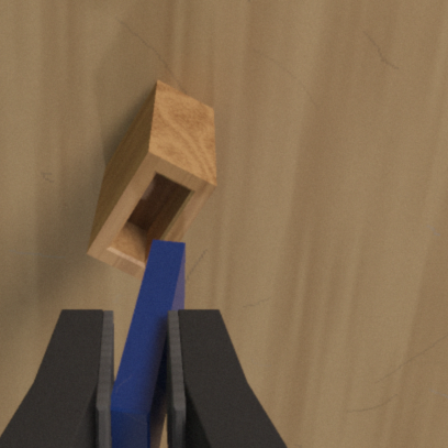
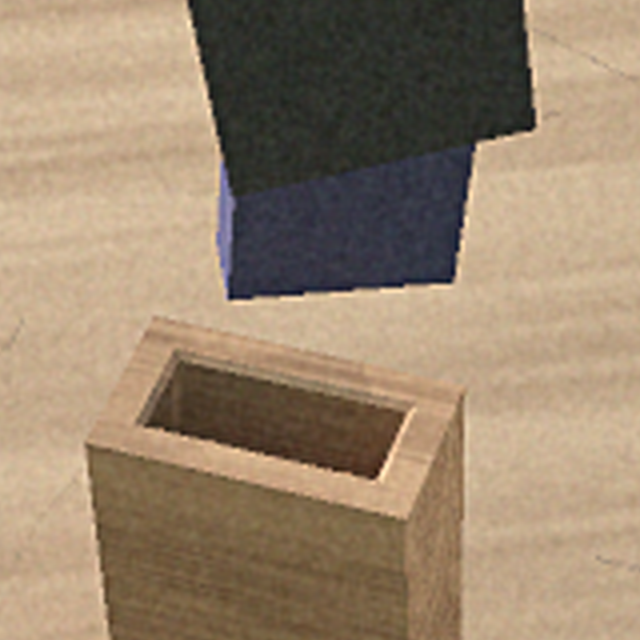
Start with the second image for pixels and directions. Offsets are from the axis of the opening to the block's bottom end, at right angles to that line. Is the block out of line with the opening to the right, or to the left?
right
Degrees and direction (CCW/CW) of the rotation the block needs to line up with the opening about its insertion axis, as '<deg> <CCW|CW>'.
28 CW
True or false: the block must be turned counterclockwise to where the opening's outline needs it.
False
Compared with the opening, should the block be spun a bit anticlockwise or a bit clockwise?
clockwise
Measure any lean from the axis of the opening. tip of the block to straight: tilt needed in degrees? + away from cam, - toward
-6°
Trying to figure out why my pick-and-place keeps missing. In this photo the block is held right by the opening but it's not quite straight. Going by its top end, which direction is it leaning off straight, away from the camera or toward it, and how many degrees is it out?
Toward the camera, 6°
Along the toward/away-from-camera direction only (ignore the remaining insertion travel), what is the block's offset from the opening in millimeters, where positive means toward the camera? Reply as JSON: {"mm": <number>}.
{"mm": -4.6}
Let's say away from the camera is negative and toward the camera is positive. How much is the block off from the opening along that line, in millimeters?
-4.6 mm
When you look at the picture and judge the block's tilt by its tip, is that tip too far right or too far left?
The tip is too far left.
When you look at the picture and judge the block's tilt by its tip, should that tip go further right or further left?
The tip should go further right.
